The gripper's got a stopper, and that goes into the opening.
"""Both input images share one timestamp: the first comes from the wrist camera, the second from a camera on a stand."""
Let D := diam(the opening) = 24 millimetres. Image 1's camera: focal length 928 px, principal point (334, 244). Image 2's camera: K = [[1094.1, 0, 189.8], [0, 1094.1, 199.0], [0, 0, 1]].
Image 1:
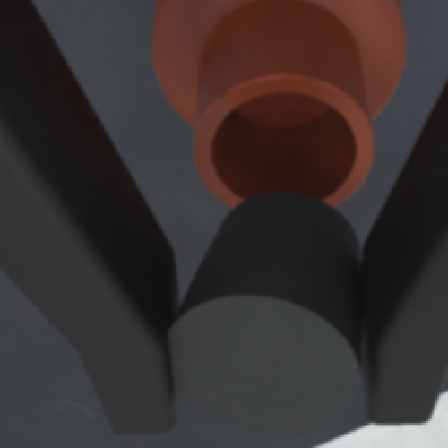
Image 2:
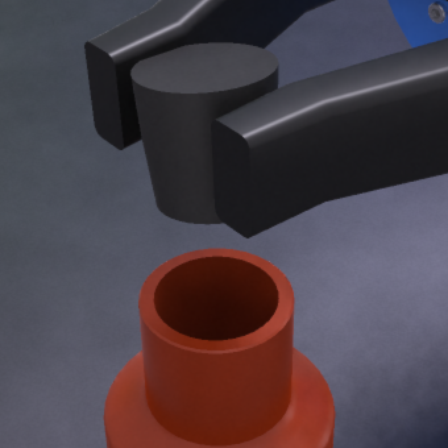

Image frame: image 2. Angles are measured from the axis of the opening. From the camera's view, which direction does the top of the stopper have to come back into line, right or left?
Right

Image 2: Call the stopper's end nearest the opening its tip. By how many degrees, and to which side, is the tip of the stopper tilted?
3° to the right

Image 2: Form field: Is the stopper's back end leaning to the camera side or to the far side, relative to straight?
The back end leans 11° to the far side.
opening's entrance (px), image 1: (284, 153)
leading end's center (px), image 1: (289, 251)
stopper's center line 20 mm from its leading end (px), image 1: (266, 346)
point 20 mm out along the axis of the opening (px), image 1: (287, 234)
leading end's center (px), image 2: (214, 196)
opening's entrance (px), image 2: (216, 296)
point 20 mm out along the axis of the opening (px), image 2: (214, 213)
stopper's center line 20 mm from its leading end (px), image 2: (206, 91)
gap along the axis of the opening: 23.8 mm
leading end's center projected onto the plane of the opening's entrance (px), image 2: (217, 296)
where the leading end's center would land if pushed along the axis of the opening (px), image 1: (284, 152)
